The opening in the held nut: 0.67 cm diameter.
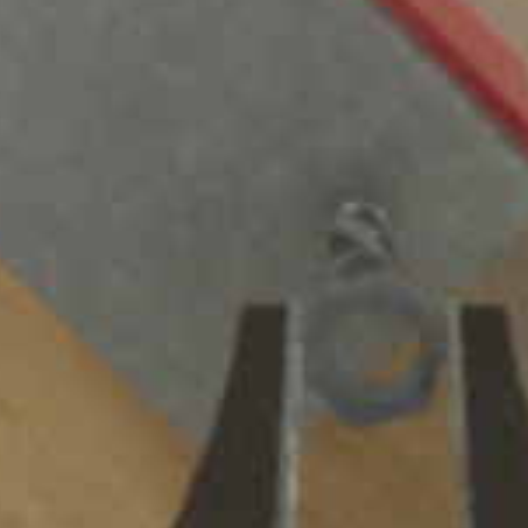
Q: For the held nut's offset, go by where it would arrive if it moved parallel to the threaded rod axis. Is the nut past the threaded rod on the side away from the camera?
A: No
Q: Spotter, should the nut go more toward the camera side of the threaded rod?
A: No
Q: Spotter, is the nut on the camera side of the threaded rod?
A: Yes
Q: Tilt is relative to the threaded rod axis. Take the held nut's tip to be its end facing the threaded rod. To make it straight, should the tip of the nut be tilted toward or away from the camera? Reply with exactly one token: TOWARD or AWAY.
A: TOWARD
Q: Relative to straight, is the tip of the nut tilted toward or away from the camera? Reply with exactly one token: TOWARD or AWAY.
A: AWAY
